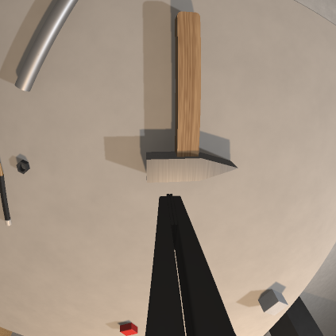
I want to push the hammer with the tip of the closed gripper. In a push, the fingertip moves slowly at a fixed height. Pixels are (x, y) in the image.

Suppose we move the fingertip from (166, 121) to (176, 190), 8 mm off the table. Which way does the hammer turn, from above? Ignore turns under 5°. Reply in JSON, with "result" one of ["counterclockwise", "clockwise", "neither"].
{"result": "counterclockwise"}
